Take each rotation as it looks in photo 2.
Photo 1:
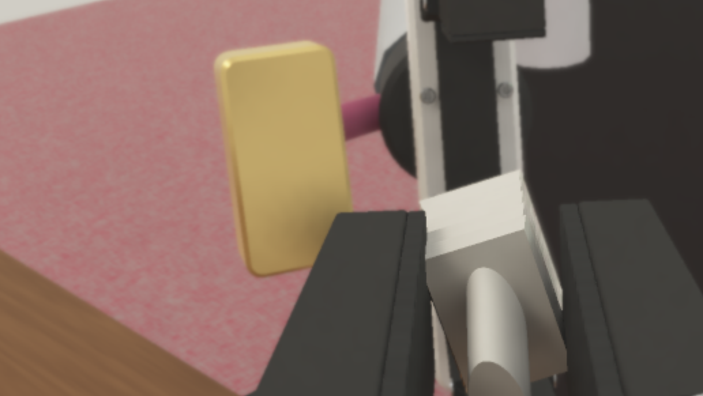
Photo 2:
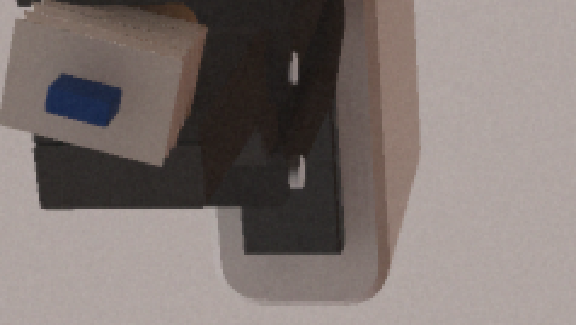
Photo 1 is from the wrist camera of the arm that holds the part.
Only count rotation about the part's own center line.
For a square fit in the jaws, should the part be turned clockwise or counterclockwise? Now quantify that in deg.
16 degrees counterclockwise
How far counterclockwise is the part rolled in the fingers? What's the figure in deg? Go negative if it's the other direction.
-16
